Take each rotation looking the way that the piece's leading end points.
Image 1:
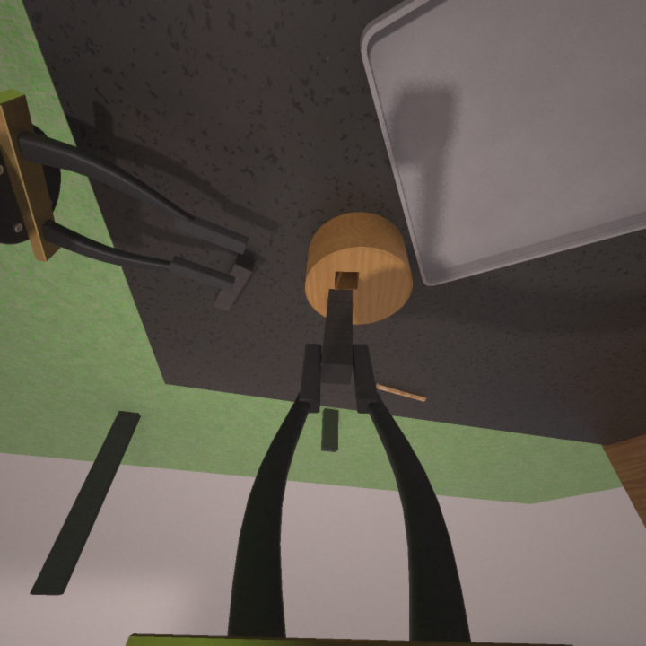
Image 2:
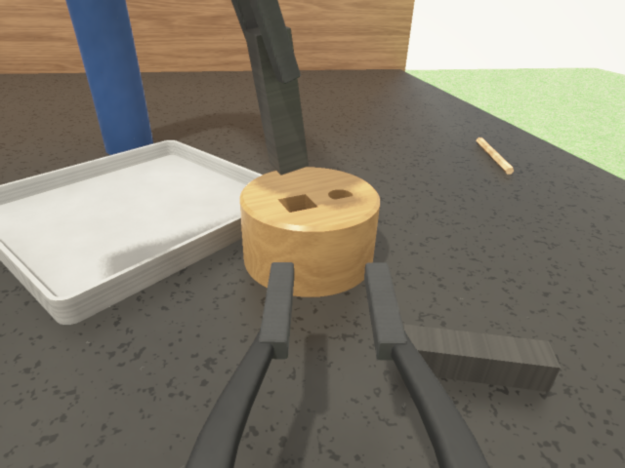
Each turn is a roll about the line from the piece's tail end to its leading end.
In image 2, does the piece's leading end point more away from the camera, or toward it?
Away

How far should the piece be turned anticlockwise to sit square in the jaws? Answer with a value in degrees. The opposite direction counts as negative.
1
